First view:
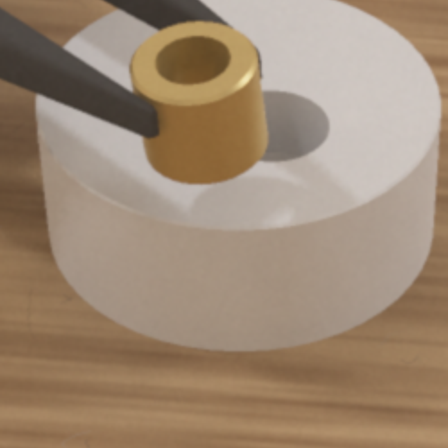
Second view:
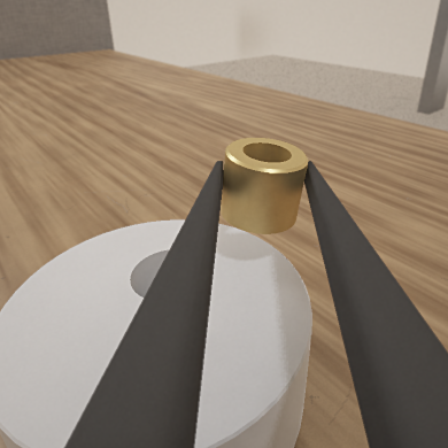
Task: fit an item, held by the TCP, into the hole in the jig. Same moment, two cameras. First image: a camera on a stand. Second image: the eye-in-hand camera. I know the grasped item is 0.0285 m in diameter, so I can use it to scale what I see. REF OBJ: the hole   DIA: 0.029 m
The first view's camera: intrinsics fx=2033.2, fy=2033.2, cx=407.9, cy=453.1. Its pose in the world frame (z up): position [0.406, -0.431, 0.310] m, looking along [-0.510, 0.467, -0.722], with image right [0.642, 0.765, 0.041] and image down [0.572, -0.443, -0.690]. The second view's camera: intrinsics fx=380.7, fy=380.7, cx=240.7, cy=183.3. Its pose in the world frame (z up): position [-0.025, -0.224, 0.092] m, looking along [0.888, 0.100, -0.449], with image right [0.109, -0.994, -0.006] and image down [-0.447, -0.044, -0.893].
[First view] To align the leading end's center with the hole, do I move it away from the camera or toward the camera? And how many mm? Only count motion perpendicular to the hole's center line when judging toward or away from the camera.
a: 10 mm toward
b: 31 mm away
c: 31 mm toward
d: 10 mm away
b
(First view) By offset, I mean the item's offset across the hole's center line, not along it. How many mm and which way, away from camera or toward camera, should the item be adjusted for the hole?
31 mm away from the camera.
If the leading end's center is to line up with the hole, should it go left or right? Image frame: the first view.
Right
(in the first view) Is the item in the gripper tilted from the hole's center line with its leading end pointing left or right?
Right
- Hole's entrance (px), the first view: (271, 125)
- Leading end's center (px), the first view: (206, 142)
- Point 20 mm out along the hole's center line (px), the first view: (270, 58)
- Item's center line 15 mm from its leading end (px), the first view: (198, 92)
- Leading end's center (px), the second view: (258, 211)
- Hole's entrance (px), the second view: (171, 273)
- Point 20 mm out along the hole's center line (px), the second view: (165, 226)
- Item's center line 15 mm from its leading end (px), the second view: (263, 175)
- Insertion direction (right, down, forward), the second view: [0.01, 0.89, 0.45]
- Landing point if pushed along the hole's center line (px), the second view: (257, 252)
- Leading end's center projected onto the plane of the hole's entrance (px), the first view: (208, 205)
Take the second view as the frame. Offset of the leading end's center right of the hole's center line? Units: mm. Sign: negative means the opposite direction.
+33
